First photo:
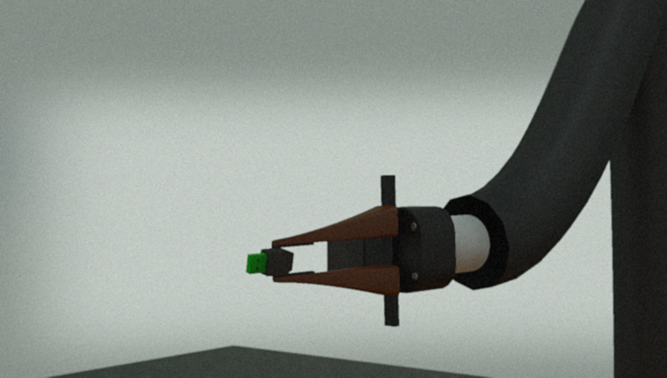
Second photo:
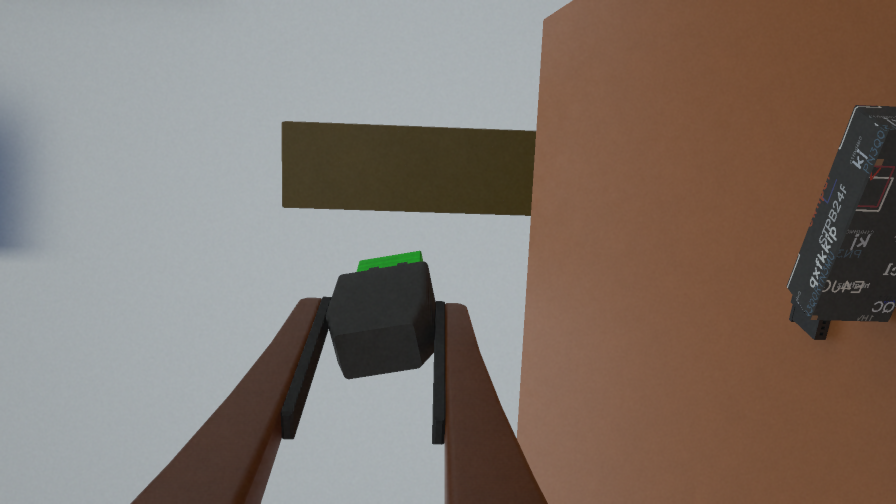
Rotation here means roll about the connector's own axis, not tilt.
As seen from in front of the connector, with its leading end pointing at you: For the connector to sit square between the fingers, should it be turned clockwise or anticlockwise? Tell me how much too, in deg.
13 deg anticlockwise
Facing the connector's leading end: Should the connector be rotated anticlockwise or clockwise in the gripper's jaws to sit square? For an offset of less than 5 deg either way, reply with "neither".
anticlockwise
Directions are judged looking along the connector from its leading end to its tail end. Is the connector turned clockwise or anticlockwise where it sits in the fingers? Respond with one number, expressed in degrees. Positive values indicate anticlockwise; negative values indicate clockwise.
-13
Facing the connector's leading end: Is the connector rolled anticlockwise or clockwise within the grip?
clockwise
